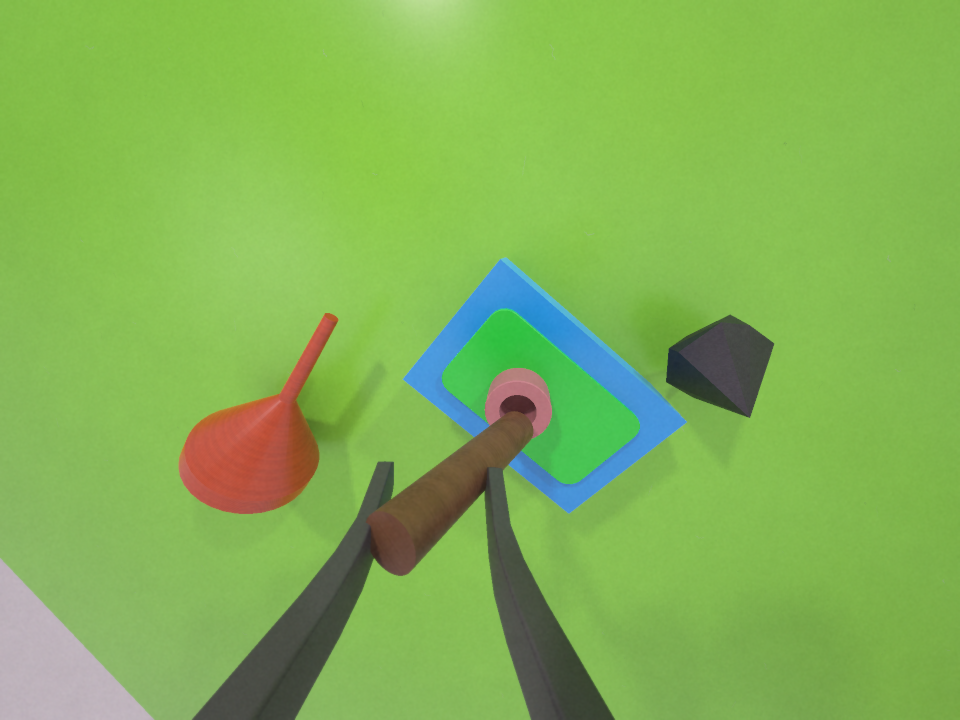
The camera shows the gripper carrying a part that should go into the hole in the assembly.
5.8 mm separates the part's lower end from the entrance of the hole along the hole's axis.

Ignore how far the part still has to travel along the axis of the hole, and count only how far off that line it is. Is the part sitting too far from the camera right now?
Yes

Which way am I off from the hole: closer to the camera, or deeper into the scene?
Deeper into the scene.

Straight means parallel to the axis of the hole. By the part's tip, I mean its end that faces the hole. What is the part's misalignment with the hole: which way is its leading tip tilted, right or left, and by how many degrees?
Right, 20 degrees

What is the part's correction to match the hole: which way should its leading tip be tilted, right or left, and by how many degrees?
Left, 20 degrees

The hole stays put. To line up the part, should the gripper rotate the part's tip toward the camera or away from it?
Rotate the tip 7° toward the camera.

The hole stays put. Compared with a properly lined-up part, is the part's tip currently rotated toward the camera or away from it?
The tip is rotated 7° away from the camera.
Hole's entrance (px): (517,412)
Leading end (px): (516,428)
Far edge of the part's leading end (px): (514,444)
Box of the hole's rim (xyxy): [499, 395, 536, 428]
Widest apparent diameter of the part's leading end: 37 px
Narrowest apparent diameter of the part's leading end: 31 px
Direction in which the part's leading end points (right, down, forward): [0.48, -0.14, 0.86]
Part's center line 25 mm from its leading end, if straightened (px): (514,475)
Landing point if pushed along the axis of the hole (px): (516,420)
